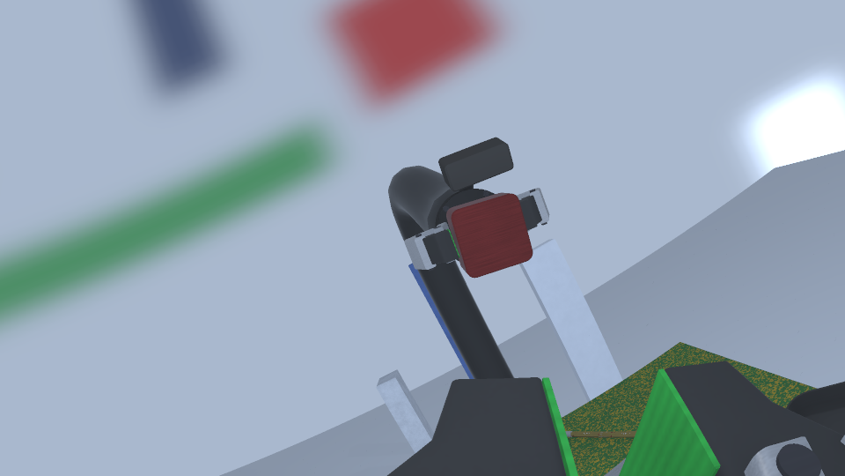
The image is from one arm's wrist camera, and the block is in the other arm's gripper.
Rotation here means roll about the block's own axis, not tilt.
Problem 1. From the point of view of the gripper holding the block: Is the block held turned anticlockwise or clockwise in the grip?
anticlockwise
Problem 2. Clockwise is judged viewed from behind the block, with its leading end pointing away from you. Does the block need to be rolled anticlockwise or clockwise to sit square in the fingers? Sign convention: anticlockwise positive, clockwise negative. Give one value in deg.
-4
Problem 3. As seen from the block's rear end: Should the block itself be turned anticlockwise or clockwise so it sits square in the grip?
clockwise
